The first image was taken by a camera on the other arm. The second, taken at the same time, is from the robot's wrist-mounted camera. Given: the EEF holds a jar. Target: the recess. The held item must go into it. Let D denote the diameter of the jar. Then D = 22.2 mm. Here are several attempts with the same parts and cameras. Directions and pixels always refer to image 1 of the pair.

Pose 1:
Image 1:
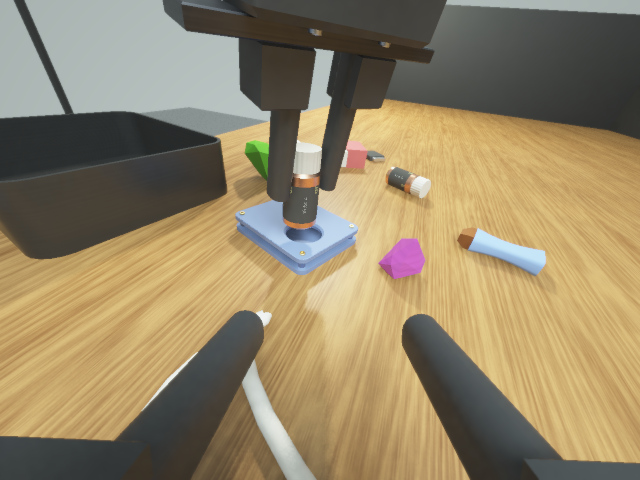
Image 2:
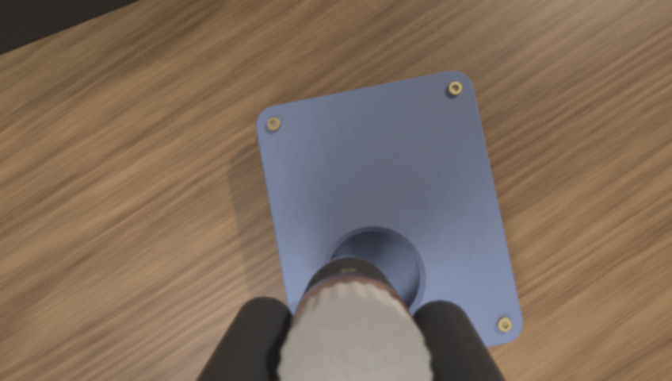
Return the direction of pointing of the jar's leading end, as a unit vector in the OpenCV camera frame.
[-0.10, 0.81, 0.58]

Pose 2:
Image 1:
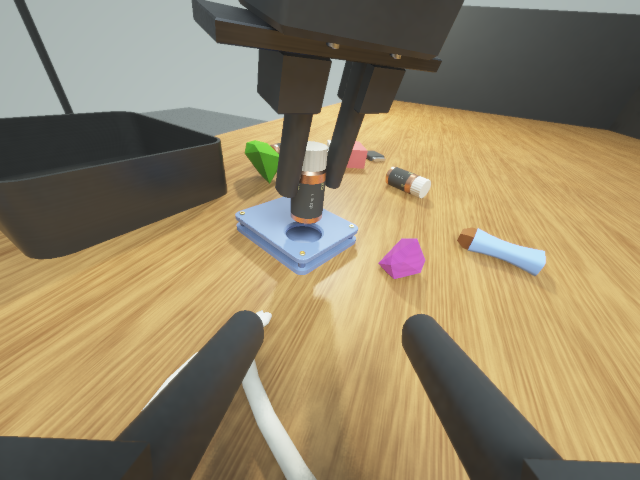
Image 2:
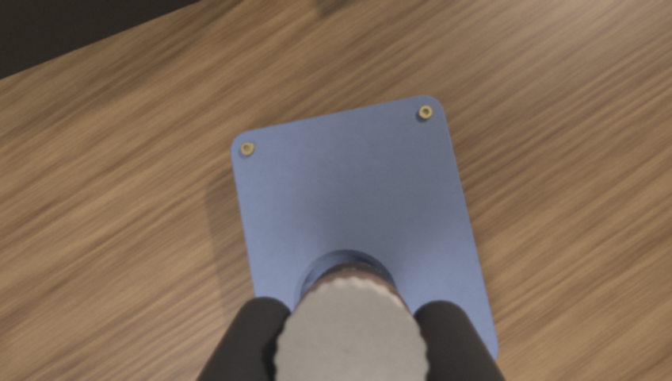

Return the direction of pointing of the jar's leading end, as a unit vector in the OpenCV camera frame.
[-0.09, 0.80, 0.59]

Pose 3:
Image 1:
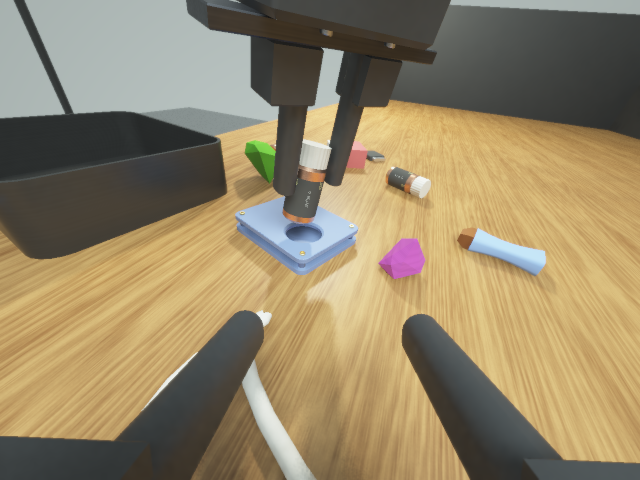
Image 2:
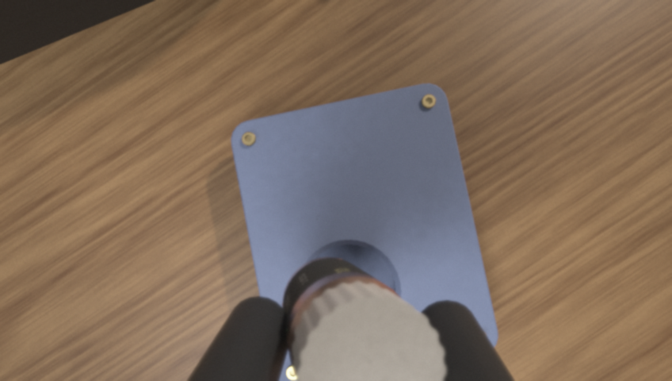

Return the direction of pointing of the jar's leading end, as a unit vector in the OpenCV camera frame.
[-0.25, 0.85, 0.47]
